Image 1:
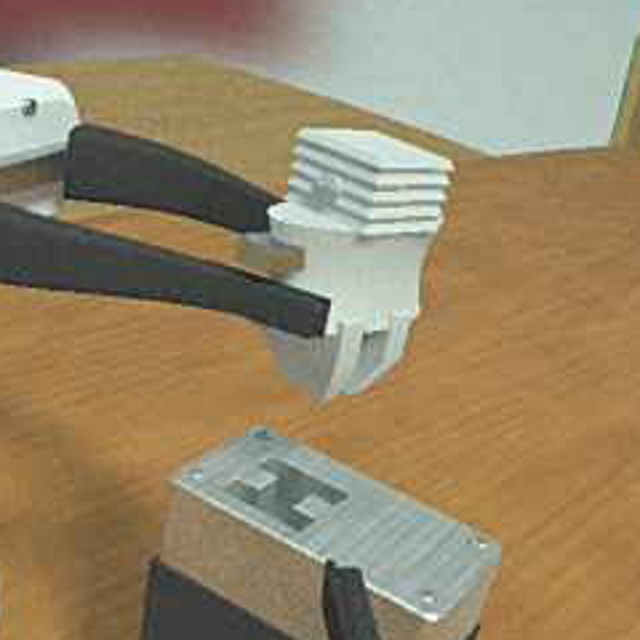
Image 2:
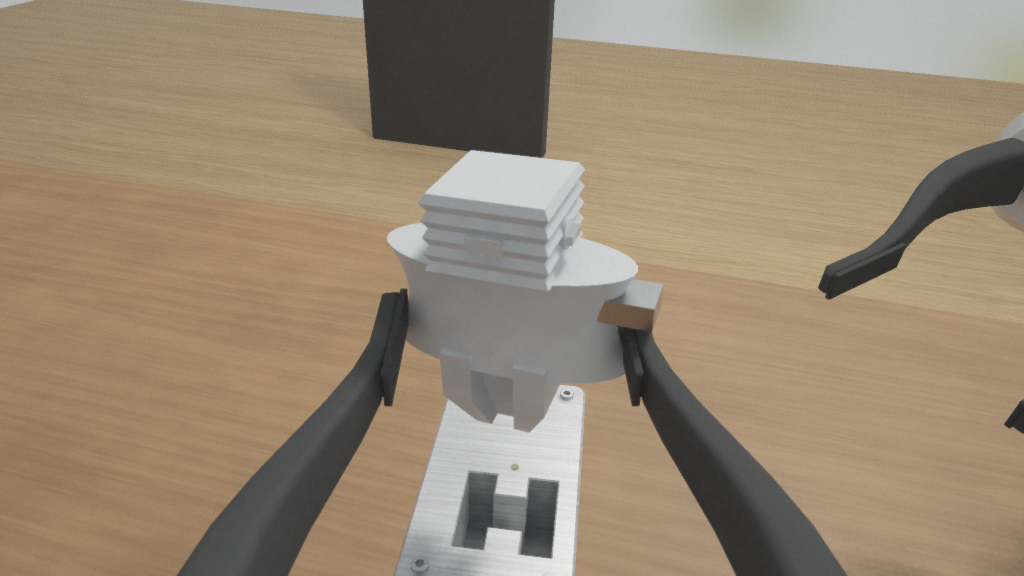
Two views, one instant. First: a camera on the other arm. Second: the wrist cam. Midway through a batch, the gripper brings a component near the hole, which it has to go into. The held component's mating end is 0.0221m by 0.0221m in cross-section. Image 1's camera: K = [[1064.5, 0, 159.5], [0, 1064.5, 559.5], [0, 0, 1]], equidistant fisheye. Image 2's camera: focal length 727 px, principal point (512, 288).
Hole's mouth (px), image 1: (285, 490)
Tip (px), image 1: (321, 384)
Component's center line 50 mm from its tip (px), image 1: (371, 169)
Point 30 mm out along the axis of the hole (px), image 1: (308, 379)
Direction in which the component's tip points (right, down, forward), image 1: [-0.15, 0.82, 0.56]
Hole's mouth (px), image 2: (507, 511)
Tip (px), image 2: (512, 408)
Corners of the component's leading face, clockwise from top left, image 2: (496, 386), (546, 397), (529, 432), (476, 420)
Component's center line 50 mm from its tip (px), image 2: (505, 205)
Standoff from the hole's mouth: 30 mm
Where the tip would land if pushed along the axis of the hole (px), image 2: (508, 500)
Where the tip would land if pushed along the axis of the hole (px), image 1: (297, 496)
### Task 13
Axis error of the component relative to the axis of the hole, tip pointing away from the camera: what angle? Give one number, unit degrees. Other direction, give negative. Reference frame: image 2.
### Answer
0
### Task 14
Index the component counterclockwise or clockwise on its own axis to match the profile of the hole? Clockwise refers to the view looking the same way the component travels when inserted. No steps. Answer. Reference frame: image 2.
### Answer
Counterclockwise
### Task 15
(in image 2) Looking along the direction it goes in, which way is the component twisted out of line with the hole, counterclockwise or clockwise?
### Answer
It's twisted 13° clockwise out of line.
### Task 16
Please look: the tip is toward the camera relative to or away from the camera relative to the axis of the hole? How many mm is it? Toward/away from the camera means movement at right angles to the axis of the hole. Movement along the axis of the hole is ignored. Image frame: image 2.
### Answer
Away, 3 mm
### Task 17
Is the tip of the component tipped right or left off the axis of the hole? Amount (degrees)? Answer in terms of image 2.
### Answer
Right, 3°
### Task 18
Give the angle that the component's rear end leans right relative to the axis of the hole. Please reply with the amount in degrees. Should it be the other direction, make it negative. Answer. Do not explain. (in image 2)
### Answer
-3
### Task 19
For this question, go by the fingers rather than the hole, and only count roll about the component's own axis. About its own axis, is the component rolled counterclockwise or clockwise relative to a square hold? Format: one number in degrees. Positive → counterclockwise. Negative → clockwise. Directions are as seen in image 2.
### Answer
-20
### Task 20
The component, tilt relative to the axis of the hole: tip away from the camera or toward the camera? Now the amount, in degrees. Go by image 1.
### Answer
Toward, 3°
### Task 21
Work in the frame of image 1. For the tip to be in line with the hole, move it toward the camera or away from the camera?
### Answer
Away
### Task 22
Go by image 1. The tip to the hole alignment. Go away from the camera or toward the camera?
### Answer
Away
